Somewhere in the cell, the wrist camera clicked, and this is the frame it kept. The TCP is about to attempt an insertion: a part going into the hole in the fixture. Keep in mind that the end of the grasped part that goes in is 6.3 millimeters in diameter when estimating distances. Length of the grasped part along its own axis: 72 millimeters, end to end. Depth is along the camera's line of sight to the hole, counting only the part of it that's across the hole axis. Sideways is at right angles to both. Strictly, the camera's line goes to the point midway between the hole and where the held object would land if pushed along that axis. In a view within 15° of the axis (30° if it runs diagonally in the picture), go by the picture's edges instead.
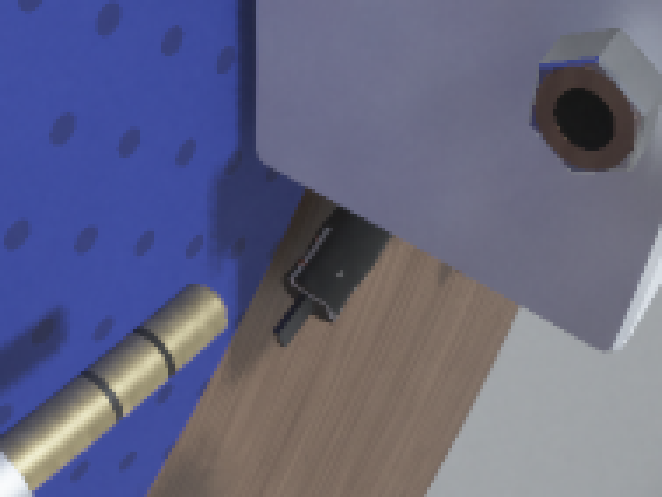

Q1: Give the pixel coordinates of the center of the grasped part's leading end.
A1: [210, 302]
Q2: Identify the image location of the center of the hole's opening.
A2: [584, 119]
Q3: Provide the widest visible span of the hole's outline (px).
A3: 69 px
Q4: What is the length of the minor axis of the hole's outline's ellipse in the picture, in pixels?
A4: 54 px
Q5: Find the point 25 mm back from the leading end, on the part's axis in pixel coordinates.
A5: [37, 446]
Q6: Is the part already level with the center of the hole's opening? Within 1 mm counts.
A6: no
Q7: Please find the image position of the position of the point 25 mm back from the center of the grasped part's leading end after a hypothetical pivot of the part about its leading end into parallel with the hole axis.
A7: [37, 446]
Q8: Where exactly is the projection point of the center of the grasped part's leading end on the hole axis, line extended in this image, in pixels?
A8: [445, 299]
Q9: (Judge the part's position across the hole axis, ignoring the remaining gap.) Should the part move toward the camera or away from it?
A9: toward
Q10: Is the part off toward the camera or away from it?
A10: away
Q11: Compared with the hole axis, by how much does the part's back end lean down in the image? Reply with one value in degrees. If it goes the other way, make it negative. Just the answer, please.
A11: 0
